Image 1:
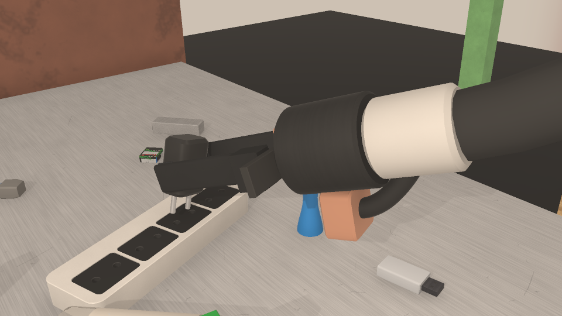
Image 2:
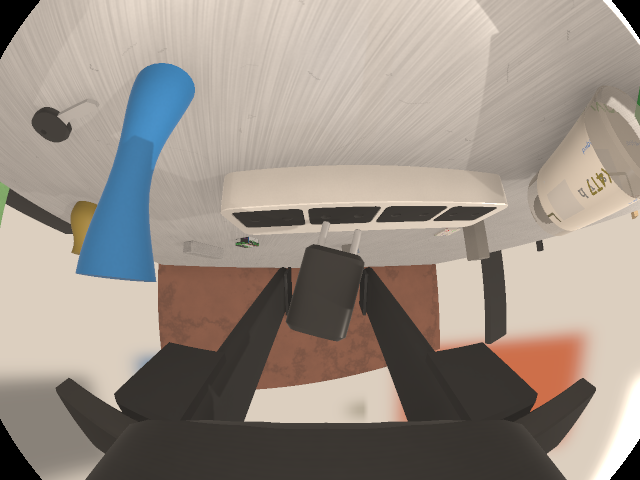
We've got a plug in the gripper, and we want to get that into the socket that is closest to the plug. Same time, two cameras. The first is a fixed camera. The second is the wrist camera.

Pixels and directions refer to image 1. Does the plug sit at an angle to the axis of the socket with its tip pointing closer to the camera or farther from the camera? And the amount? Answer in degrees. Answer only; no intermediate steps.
13° closer

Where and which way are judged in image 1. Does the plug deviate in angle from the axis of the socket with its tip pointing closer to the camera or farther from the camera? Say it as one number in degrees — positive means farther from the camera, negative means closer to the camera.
-13

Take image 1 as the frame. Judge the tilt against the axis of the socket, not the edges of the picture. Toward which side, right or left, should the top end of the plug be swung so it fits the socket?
left

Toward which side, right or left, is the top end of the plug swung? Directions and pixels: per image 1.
right

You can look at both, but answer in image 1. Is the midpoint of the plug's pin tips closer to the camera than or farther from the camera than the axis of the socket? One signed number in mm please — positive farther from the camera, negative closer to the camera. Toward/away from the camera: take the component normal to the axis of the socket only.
2.7

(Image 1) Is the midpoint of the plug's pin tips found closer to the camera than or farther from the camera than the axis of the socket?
farther
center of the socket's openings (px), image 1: [184, 217]
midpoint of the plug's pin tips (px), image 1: [180, 210]
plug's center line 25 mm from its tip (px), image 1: [183, 182]
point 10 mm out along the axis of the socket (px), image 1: [183, 206]
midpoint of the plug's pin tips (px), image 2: [342, 226]
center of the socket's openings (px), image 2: [342, 216]
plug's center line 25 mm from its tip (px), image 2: [332, 267]
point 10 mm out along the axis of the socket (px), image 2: [344, 233]
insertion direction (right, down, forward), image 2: [-0.05, -0.98, 0.21]
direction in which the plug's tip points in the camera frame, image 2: [0.25, -0.94, 0.21]
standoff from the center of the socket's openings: 4.7 mm
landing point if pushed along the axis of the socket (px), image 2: [342, 218]
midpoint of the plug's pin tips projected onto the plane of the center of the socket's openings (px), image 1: [180, 215]

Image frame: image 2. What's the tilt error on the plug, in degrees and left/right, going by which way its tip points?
17° right

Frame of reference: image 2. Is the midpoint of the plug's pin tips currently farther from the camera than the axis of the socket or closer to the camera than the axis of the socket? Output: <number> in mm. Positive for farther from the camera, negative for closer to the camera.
3.8

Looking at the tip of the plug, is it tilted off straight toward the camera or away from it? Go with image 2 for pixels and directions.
Away
